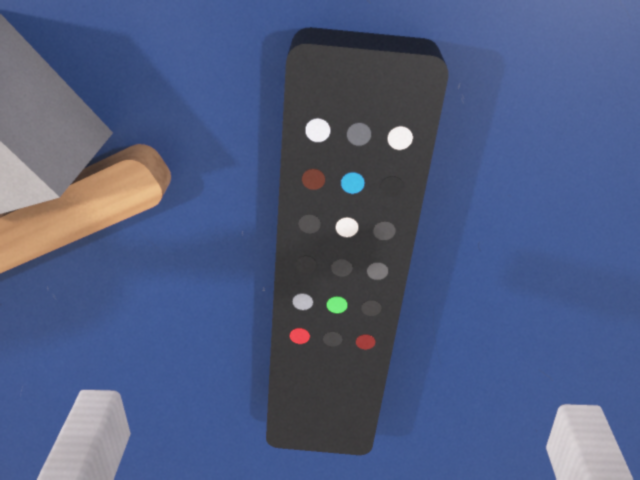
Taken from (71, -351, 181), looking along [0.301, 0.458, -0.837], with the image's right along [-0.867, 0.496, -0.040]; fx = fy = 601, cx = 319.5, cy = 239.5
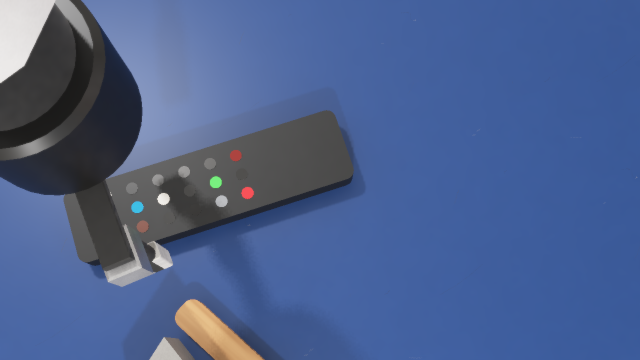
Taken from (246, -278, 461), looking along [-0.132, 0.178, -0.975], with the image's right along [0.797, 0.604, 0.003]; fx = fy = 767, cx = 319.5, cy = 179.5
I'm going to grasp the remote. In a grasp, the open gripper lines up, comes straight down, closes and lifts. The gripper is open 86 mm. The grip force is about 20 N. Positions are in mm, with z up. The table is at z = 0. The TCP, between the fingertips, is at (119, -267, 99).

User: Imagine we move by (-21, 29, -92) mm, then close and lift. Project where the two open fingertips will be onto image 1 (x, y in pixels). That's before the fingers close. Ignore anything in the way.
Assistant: (309, 234) and (562, 239)

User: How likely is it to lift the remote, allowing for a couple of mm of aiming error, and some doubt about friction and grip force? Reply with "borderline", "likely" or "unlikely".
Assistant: unlikely

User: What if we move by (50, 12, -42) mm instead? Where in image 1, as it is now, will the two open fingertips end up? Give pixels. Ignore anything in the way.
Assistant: (66, 380) and (356, 389)

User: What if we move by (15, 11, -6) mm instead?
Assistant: (116, 442) and (495, 455)

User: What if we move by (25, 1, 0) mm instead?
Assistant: (39, 451) and (435, 464)
